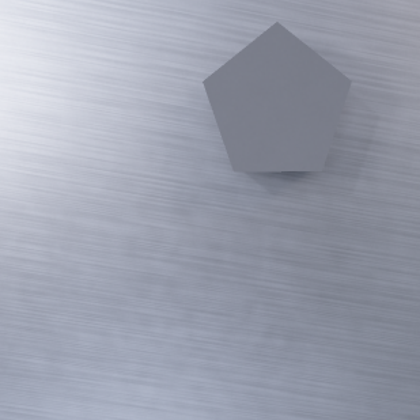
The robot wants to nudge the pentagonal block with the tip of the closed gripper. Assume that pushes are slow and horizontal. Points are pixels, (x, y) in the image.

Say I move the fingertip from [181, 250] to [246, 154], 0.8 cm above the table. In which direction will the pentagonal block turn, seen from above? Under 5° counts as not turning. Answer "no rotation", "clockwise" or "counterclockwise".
no rotation
